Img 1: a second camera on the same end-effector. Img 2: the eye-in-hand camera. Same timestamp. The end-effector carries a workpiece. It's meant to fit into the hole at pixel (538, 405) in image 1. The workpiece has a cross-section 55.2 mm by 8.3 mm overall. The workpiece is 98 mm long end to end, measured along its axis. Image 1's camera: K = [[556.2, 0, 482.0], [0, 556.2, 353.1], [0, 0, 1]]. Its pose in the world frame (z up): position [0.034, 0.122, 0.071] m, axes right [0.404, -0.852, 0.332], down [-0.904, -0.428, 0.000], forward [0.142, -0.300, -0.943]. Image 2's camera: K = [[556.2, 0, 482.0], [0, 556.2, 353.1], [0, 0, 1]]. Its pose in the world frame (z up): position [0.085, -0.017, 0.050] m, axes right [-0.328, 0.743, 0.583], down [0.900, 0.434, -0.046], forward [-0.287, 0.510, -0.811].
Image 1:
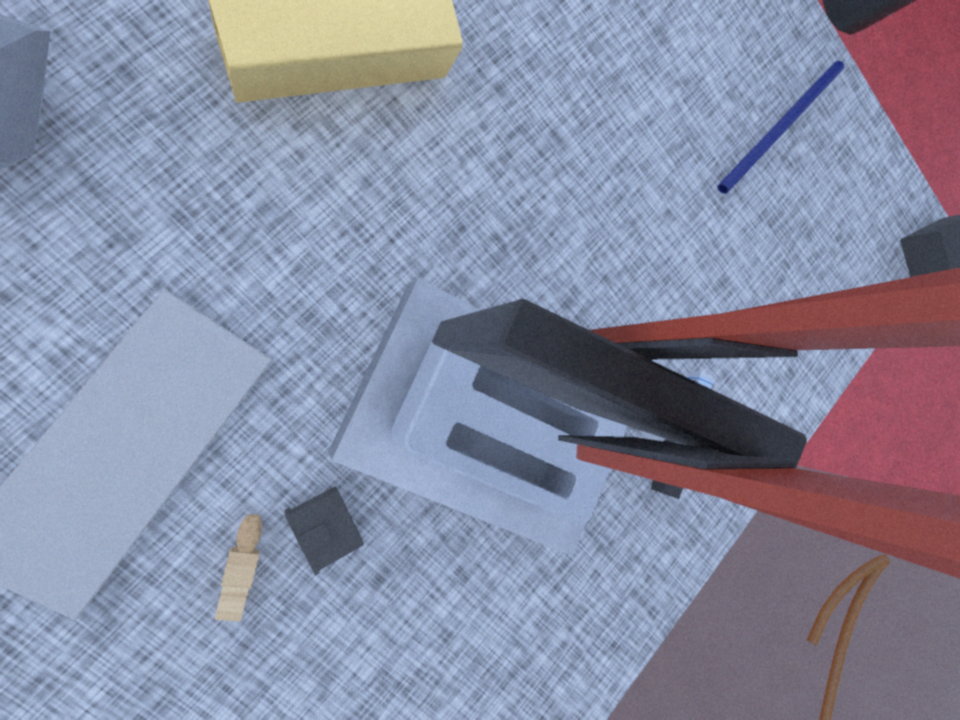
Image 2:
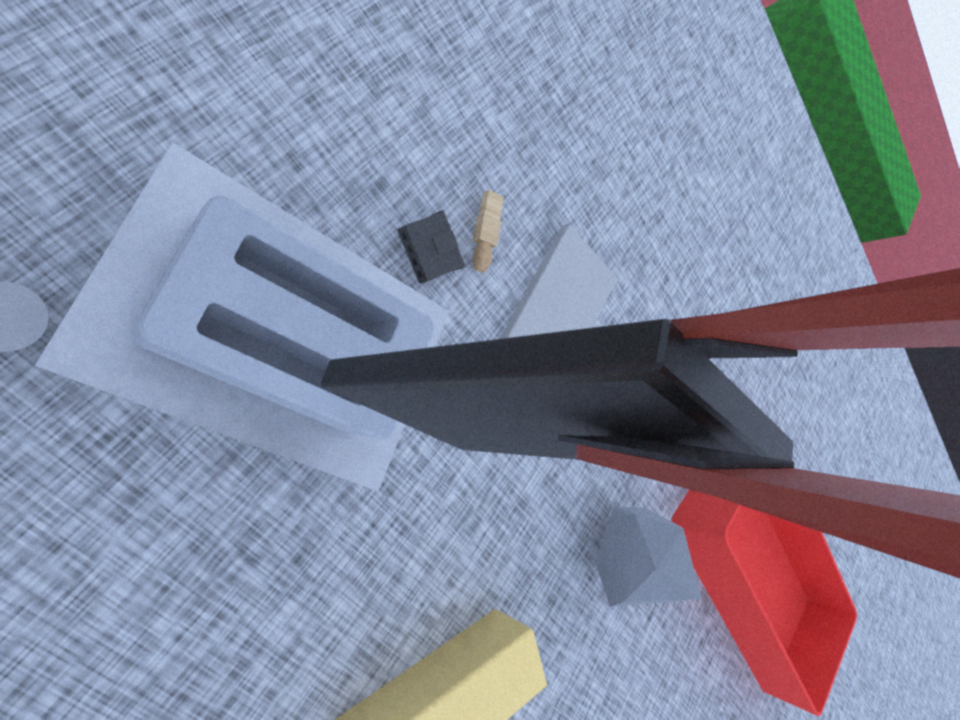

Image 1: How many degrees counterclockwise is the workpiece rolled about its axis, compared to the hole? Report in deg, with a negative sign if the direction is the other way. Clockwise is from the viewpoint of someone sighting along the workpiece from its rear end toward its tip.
1
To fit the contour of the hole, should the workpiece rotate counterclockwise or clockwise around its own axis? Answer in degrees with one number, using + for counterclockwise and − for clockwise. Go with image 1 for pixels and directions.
-1
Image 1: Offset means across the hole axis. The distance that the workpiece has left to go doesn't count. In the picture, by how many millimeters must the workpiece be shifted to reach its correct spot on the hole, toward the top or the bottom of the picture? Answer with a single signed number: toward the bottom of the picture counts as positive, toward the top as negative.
+12.7 mm
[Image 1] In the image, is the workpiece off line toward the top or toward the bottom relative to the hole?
Toward the top
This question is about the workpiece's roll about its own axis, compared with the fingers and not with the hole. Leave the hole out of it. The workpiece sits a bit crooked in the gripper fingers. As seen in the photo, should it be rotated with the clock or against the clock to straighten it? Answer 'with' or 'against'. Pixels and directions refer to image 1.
against
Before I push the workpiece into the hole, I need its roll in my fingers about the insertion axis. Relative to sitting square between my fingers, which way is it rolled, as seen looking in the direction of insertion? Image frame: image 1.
Clockwise
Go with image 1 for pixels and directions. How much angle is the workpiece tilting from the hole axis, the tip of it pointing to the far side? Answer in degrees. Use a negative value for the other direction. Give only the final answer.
8
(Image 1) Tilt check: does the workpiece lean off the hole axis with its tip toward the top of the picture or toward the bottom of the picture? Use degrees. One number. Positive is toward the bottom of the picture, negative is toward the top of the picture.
-3
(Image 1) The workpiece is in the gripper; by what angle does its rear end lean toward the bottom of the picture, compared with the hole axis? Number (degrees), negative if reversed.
3
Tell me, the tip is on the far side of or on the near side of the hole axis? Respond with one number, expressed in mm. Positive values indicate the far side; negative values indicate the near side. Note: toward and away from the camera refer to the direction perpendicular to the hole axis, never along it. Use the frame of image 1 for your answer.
-25.5
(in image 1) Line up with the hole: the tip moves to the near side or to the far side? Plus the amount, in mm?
Far side, 25.5 mm
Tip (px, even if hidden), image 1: (512, 366)
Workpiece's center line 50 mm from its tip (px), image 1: (562, 375)
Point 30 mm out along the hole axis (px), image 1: (576, 413)
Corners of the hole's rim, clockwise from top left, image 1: (481, 362), (600, 421), (591, 445), (470, 387)
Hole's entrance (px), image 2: (292, 357)
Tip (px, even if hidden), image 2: (402, 408)
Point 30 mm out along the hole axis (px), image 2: (326, 353)
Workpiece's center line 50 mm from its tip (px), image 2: (528, 409)
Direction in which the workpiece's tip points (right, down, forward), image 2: [-0.69, 0.07, 0.72]
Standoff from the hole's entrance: 29.1 mm
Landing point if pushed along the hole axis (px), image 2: (362, 405)
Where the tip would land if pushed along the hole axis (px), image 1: (482, 364)
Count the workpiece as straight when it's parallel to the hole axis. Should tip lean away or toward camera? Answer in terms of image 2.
away
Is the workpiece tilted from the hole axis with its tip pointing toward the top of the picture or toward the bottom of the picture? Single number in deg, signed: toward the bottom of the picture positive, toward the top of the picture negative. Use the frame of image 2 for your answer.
1
